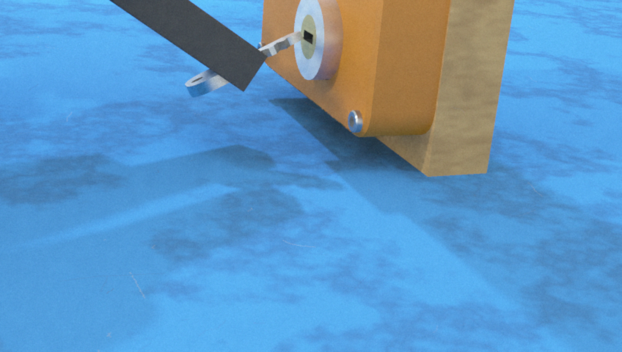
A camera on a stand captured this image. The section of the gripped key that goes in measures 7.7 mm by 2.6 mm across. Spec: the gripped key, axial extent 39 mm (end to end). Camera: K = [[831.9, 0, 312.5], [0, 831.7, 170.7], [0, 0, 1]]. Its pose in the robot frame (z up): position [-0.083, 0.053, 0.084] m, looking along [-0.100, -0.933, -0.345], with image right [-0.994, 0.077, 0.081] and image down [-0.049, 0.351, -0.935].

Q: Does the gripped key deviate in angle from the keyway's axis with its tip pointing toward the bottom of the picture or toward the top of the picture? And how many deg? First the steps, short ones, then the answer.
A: Tip at [301, 34]
30 mm back along its center line: [213, 78]
If it were straight, that would be at [205, 33]
The difference has a component of 44.5 px toward the bottom of the picture
At about 3.38 px/mm, that's 44.5 / 3.38 = 13.2 mm
Its tail end leans asin(13.2 / 30) = 26° that way, so its tip points toward the top of the picture
Final answer: Up, 26 degrees

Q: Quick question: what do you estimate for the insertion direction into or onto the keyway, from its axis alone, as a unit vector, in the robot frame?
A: [-0.96, -0.28, 0.00]

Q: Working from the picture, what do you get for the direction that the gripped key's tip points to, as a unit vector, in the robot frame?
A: [-0.86, -0.21, 0.46]

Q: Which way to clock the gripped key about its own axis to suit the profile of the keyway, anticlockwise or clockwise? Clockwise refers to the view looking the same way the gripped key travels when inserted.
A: Clockwise

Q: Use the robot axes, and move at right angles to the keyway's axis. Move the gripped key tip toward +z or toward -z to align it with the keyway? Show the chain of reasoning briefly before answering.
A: Move toward the bottom of the picture ≈ 0.7 mm, along [-0.06, 0.20, -0.98]
Move away from the viewer ≈ 0.5 mm, along [0.27, -0.94, -0.20]
z: 0.7 × -0.98 + 0.5 × -0.2 = -0.8 mm
Final answer: -z

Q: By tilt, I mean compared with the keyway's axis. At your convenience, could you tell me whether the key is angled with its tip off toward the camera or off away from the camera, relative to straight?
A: Toward

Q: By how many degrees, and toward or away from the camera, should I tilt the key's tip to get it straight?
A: 8 degrees, away from the camera.

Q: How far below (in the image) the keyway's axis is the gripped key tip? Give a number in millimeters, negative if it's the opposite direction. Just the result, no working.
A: -0.7

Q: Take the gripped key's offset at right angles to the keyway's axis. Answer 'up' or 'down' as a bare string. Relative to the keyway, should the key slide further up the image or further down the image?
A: down

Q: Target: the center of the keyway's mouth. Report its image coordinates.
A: [308, 37]

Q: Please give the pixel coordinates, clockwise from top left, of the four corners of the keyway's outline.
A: [304, 29], [313, 34], [312, 44], [303, 39]

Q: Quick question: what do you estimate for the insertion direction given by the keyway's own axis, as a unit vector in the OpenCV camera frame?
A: [0.93, -0.05, 0.36]

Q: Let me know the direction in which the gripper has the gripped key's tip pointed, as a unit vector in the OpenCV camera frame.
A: [0.88, -0.46, 0.13]

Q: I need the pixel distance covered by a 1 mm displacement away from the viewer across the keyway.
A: 1.1

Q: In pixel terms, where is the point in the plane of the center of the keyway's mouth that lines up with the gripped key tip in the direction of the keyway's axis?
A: [308, 34]
